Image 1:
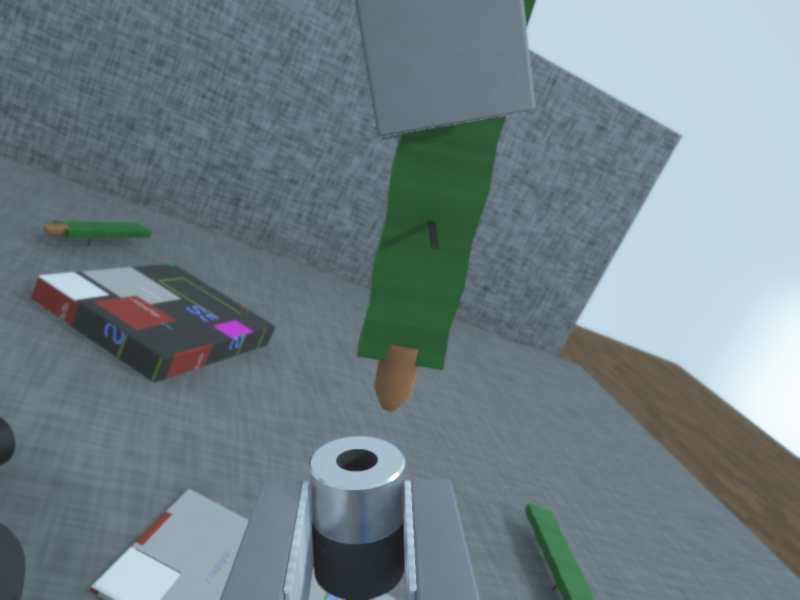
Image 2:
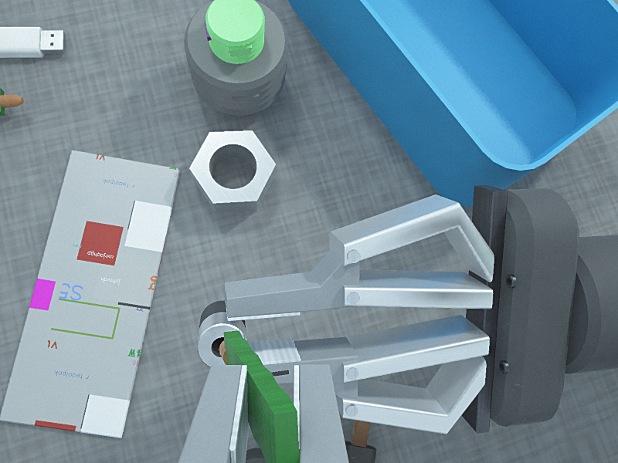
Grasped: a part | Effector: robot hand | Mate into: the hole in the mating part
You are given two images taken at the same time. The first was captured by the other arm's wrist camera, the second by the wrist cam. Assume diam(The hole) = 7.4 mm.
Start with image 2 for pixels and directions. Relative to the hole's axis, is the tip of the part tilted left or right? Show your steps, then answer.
Tip at (228, 346)
50 mm back along its center line: (258, 398)
If it were straight, that would be at (228, 441)
The difference has a component of 29.7 px right
At about 4.46 px/mm, that's 29.7 / 4.46 = 6.7 mm
Its tail end leans asin(6.7 / 50) = 8° that way, so its tip points left
Final answer: left
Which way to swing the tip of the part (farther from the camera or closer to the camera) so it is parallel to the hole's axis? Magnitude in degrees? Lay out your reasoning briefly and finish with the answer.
Tip at (228, 346)
50 mm back along its center line: (258, 398)
If it were straight, that would be at (228, 441)
The difference has a component of 37.6 px closer to the camera
At about 3.98 px/mm, that's 37.6 / 3.98 = 9.4 mm
Its tail end leans asin(9.4 / 50) = 11° that way, so its tip points farther from the camera
Final answer: 11° closer
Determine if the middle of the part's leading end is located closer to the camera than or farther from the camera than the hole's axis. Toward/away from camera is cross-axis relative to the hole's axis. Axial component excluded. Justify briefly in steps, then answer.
Image 2: tip at (228, 346), hole at (222, 347)
Image 1: tip at (388, 406), hole at (357, 459)
Let g be the gap along the axis, d the offset away from image 2's camera, and s the offset to the right in image 2
s ≈ 1.9 mm
In image 2 it looks -0.4 mm out along the axis: 0.42 g + 0.91 d - 0.01 s = -0.4
In image 1 it looks 8.5 mm out along the axis: 0.85 g + 0.05 d - 0.53 s = 8.5
Solving: g = 11.5 mm, d = -5.7 mm
Final answer: closer
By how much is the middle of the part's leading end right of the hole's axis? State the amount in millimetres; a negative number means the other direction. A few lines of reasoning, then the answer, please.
Tip at (228, 346), hole at (222, 347)
Gap along the axis ≈ 11.5 mm
Pushed straight in, it lands at (227, 331)
Its miss has a component of 5.6 px right
Scale that way ≈ 3.0 px/mm
Offset = 5.6 / 3.0 = 1.9 mm
Final answer: 1.9
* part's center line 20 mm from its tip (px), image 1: (412, 301)
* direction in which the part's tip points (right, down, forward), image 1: [-0.19, 0.87, 0.45]
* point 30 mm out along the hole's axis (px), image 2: (221, 392)
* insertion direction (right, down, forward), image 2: [-0.15, -0.22, 0.96]
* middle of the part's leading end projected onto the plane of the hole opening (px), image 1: (389, 466)
